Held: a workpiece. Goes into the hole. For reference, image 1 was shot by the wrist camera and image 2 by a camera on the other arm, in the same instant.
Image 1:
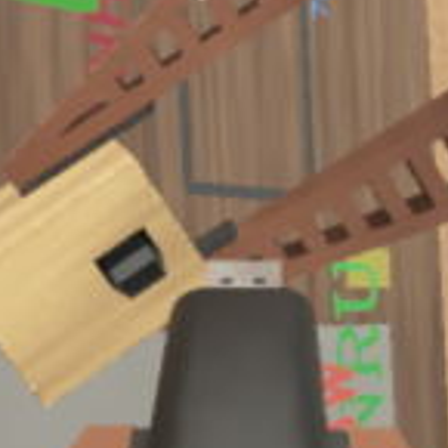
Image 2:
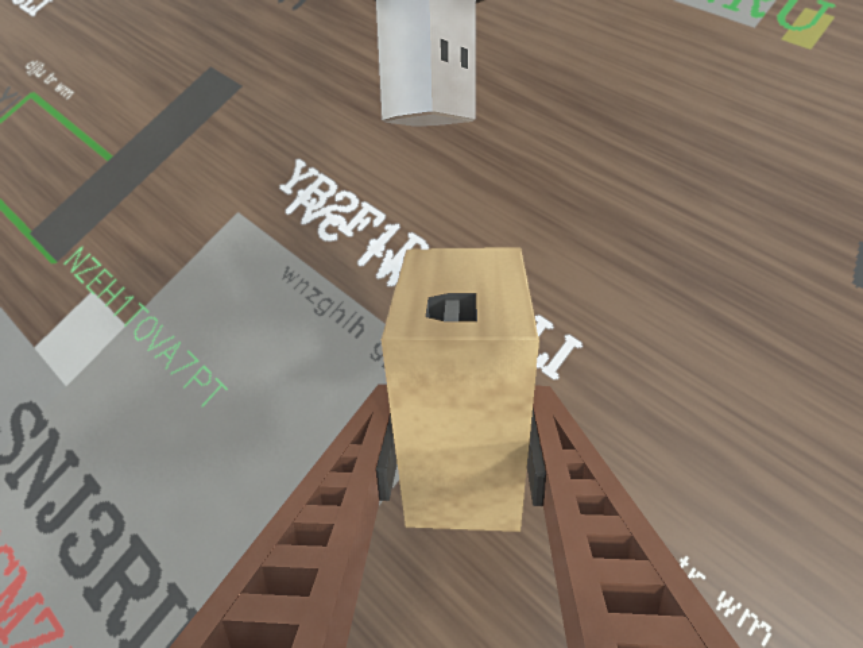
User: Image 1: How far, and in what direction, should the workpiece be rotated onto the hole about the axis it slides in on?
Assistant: 30.9 degrees counterclockwise
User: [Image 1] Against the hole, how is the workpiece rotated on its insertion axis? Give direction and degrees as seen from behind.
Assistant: Clockwise 30.9°
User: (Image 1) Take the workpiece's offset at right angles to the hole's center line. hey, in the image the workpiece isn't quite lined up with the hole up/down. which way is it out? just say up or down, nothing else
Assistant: up
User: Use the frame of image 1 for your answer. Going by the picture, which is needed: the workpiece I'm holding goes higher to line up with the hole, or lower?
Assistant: lower
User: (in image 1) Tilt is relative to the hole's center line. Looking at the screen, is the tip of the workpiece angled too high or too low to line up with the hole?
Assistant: Too high
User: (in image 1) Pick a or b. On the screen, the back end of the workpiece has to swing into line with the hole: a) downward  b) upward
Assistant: b
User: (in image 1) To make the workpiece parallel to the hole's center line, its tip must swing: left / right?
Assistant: left
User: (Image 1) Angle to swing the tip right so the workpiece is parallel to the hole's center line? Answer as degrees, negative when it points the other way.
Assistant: -14.2
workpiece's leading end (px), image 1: [244, 290]
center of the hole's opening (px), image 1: [133, 265]
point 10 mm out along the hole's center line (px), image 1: [144, 283]
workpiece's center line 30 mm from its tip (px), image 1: [239, 433]
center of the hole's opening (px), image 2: [451, 306]
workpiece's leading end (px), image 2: [426, 121]
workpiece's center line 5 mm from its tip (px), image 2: [424, 68]
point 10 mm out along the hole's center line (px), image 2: [450, 247]
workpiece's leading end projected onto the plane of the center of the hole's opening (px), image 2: [437, 340]
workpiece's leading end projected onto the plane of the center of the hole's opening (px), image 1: [193, 238]
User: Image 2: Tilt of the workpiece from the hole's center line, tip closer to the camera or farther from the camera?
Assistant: closer
